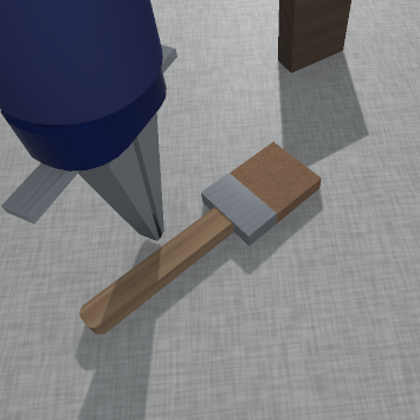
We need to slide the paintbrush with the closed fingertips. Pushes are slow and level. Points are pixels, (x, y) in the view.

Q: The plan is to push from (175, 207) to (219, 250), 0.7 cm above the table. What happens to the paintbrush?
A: It slides, and turns counterclockwise by about 25° (seen from above).
